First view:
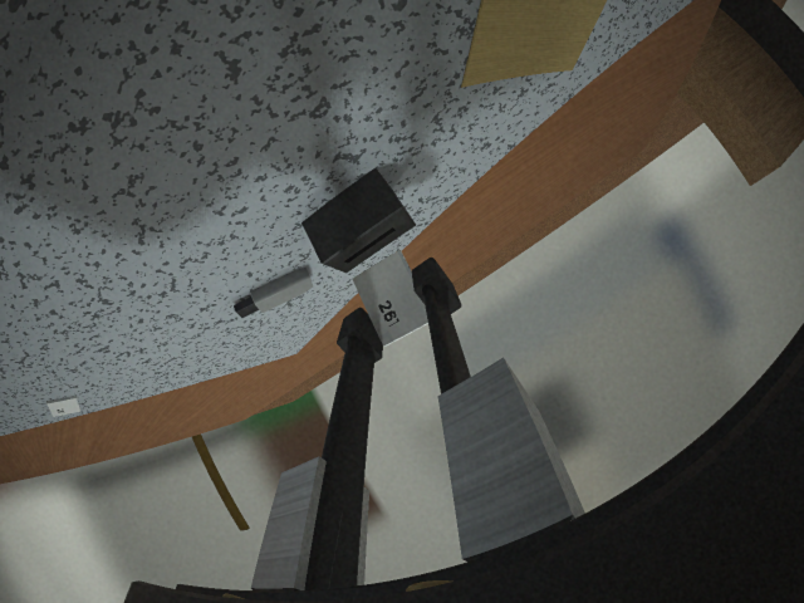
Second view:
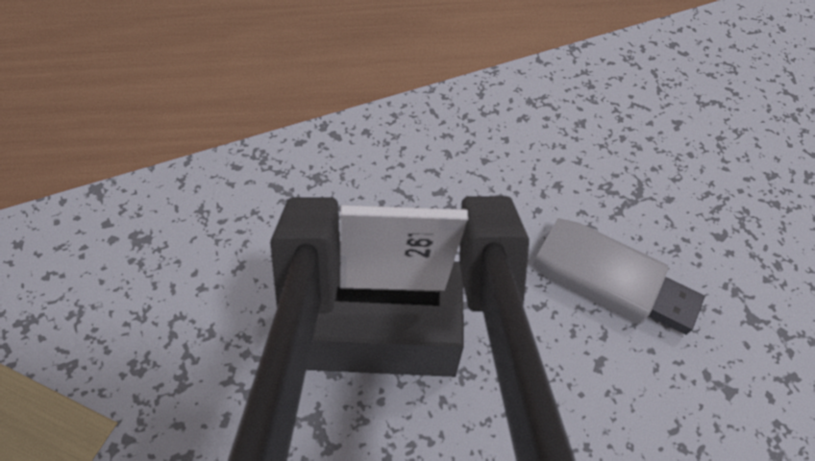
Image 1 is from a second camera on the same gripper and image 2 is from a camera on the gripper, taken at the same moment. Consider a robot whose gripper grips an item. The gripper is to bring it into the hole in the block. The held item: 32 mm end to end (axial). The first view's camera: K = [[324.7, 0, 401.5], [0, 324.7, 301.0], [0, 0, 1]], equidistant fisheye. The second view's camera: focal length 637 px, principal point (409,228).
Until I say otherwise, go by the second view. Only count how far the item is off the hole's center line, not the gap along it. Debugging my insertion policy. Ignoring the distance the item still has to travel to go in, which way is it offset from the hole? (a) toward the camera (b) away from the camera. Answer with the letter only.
a
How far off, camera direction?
2 mm too close to the camera.
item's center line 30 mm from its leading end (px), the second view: (403,217)
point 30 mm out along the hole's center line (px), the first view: (404,304)
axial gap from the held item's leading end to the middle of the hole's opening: 9 mm
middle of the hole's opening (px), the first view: (369,245)
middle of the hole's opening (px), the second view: (387,296)
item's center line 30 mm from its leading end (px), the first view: (407,328)
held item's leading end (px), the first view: (375,264)
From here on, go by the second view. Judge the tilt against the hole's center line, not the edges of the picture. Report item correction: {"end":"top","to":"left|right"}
{"end":"top","to":"left"}
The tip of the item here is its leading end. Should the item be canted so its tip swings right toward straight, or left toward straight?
Right
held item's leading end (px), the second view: (393,285)
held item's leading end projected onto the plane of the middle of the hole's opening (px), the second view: (393,302)
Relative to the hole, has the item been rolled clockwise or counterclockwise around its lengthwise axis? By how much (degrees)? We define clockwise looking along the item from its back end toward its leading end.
counterclockwise, 3°
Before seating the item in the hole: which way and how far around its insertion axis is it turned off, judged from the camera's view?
counterclockwise 3°
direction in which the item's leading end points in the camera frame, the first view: [-0.43, -0.88, 0.21]
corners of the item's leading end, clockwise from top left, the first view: (351,278), (399,249), (400,250), (354,279)
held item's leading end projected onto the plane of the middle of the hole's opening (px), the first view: (365,246)
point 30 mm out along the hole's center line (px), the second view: (386,234)
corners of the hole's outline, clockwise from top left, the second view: (335,286), (440,291), (440,306), (333,301)
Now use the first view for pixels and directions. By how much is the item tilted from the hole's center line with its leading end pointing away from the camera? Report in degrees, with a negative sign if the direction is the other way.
-1
